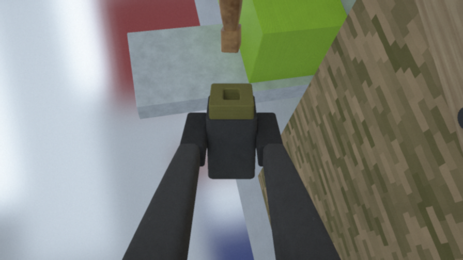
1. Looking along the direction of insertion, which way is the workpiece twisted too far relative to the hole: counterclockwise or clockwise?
clockwise
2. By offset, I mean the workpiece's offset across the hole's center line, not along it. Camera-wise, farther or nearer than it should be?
Nearer
